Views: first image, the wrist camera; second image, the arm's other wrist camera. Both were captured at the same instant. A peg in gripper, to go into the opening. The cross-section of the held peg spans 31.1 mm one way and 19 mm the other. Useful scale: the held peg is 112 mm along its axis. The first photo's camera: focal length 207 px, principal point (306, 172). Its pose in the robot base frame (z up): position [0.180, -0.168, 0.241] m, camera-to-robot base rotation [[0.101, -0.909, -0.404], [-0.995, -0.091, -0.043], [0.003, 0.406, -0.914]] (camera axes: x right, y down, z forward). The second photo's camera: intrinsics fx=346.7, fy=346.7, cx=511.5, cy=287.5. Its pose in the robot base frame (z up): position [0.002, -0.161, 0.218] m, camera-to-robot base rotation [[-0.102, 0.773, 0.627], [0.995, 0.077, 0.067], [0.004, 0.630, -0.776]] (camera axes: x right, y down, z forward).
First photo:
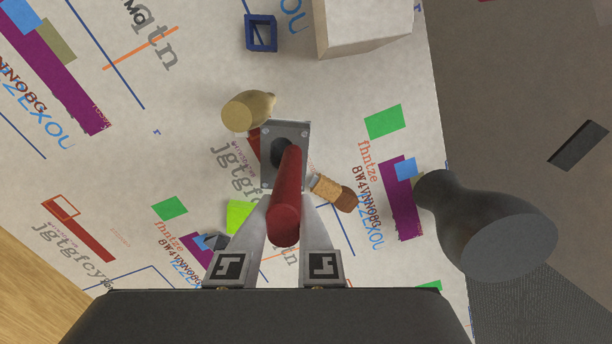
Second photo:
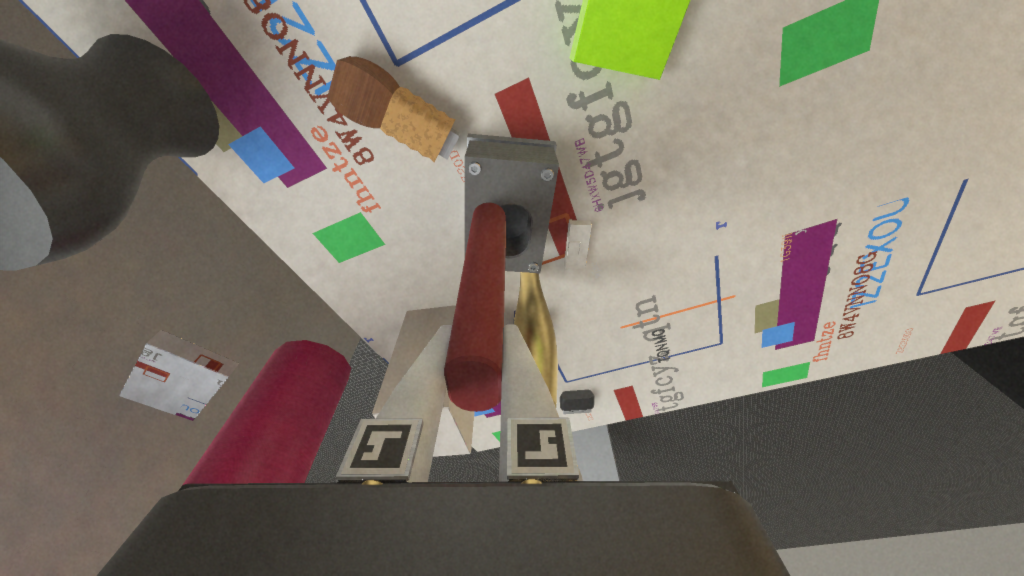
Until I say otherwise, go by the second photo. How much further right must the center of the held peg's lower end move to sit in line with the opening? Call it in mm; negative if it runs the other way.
12.5
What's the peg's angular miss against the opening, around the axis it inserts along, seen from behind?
5 degrees counterclockwise
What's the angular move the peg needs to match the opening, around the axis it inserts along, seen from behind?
5 degrees clockwise
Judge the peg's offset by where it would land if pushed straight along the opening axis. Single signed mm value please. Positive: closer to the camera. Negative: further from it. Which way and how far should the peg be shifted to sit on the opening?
-3.7
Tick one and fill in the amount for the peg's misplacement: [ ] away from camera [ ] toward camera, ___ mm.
Toward camera, 3.7 mm
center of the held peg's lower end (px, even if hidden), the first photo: (293, 158)
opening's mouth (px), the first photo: (281, 154)
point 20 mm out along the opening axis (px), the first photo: (279, 161)
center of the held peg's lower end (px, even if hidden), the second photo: (489, 226)
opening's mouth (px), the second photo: (510, 232)
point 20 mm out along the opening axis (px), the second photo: (510, 250)
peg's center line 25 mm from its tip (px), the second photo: (487, 249)
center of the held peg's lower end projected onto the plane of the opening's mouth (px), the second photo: (489, 225)
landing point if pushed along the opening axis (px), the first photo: (293, 158)
